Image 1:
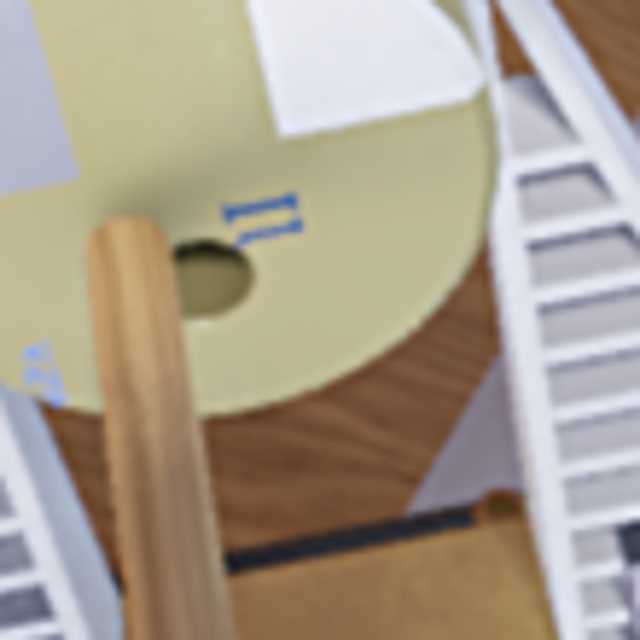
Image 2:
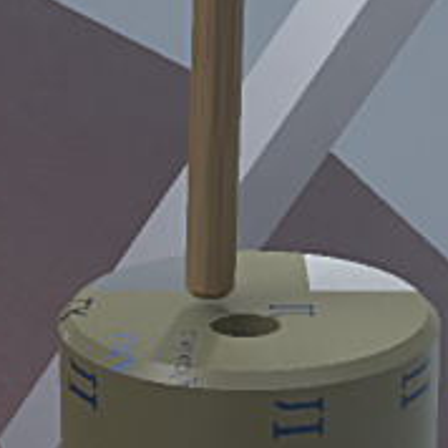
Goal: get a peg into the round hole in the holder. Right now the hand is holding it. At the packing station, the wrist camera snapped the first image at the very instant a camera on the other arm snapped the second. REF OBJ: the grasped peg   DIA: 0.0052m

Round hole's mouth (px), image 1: [201, 282]
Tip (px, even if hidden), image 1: [125, 240]
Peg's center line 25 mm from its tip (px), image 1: [170, 552]
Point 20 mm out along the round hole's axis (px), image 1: [233, 530]
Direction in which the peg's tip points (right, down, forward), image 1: [-0.11, -0.56, 0.82]
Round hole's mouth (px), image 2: [245, 324]
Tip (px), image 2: [209, 294]
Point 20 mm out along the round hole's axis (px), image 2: [245, 121]
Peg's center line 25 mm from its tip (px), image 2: [217, 50]
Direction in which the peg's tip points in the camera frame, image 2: [-0.03, 0.99, 0.11]
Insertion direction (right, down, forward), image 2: [0.00, 0.99, 0.13]
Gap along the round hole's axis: 1.1 mm
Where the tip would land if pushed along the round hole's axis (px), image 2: [209, 304]
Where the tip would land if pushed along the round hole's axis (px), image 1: [124, 228]

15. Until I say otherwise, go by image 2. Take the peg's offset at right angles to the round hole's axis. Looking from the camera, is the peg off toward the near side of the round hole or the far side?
Far side

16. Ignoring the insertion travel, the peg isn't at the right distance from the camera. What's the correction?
Bring it closer to the camera.

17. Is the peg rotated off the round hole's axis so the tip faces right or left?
Left
